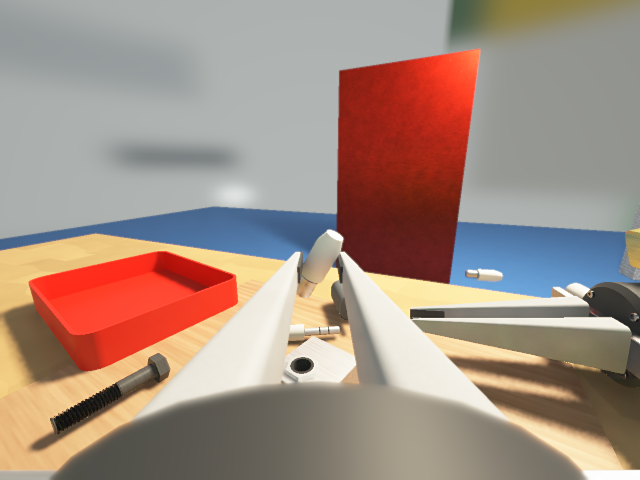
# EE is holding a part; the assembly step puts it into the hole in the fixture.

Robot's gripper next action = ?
Tilt the part's top 26 degrees to the left and 13 degrees away from the viewer, pivoting on its tip. Then slide it straight in.
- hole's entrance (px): (302, 365)
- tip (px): (300, 293)
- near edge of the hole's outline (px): (302, 371)
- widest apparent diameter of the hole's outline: 18 px
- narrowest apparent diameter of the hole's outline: 13 px
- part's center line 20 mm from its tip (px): (316, 266)
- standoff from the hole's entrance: 48.5 mm
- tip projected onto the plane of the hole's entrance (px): (302, 365)
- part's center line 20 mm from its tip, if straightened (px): (300, 259)
